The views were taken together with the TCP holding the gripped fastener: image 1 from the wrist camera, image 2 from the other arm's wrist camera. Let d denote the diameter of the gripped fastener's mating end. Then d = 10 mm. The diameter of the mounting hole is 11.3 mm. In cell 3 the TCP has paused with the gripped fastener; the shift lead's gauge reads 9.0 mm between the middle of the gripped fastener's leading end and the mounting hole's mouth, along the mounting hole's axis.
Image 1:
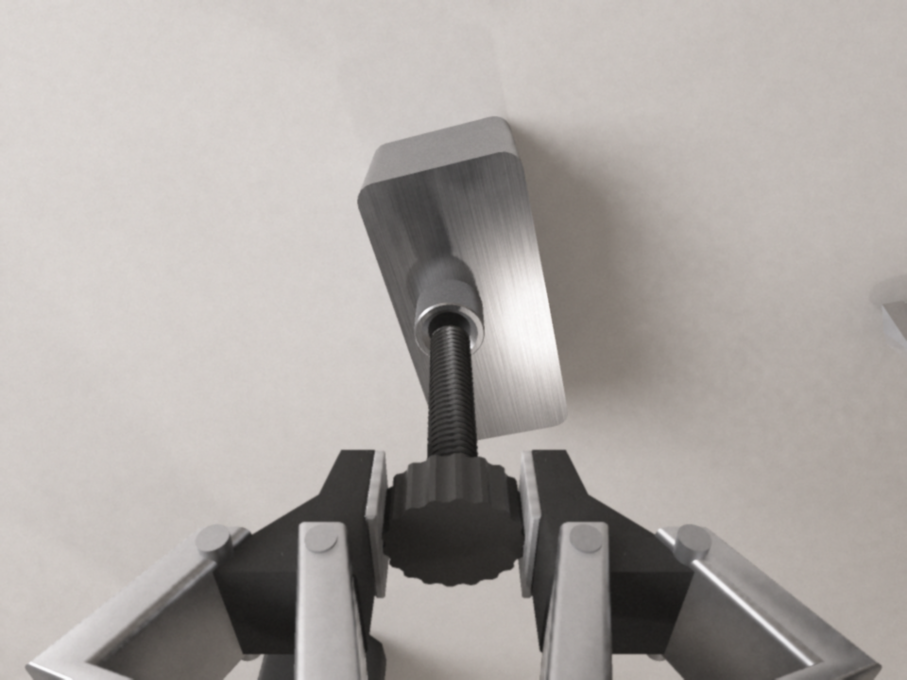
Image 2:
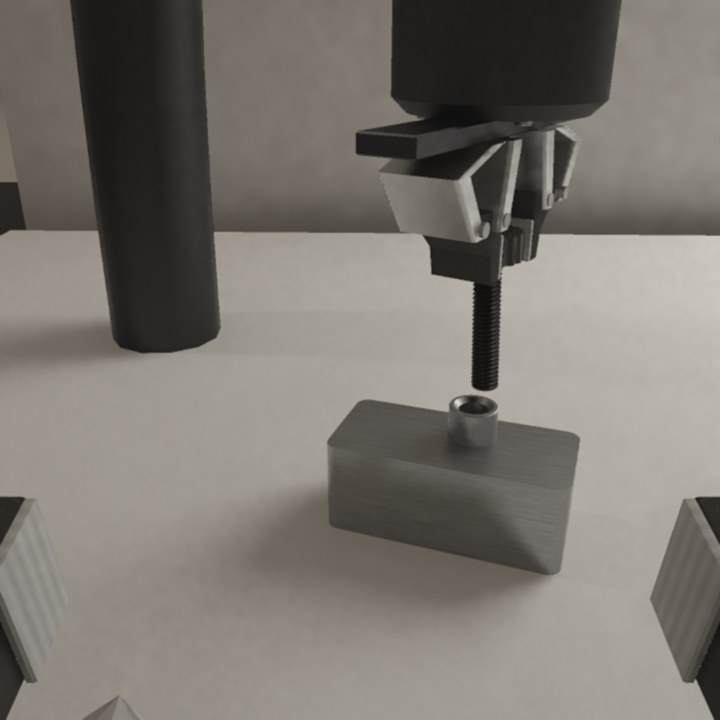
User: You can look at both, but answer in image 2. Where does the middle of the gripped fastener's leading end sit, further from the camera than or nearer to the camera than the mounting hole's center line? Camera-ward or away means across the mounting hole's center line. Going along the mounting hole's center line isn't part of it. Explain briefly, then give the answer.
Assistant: Image 2: tip at (484, 386), mounting hole at (473, 405)
Image 1: tip at (450, 341), mounting hole at (449, 333)
Let g be the gap along the axis, d the offset away from image 2's camera, and s the offset to the right in image 2
s ≈ 3.4 mm
In image 2 it looks 7.3 mm out along the axis: 0.89 g + 0.45 d = 7.3
In image 1 it looks 0.2 mm across the axis (right is positive): -0.91 d - 0.41 s = 0.2
Solving: g = 9.1 mm, d = -1.8 mm
Answer: Nearer

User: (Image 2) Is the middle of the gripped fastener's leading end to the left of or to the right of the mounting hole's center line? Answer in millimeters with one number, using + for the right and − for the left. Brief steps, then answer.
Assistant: Tip at (484, 386), mounting hole at (473, 405)
Gap along the axis ≈ 9.0 mm
Pushed straight in, it lands at (482, 408)
Its miss has a component of 9.2 px to the right
Scale that way ≈ 2.74 px/mm
Offset = 9.2 / 2.74 = 3.4 mm
Answer: 3.4

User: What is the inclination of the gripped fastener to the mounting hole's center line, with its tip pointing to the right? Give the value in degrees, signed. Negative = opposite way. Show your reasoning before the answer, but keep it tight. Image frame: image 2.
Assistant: Tip at (484, 386)
30 mm back along its center line: (486, 307)
If it were straight, that would be at (490, 308)
The difference has a component of 4.0 px to the left
At about 2.92 px/mm, that's 4.0 / 2.92 = 1.4 mm
Its tail end leans asin(1.4 / 30) = 3° that way, so its tip points to the right
Answer: 3
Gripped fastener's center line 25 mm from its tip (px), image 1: (451, 412)
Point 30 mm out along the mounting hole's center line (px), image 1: (448, 409)
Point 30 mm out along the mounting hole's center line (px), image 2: (479, 330)
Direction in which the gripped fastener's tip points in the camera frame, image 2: [0.04, 0.92, 0.39]
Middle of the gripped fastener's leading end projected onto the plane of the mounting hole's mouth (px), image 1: (450, 321)

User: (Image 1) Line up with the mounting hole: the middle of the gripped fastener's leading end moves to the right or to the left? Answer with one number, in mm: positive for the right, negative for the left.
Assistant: -0.2
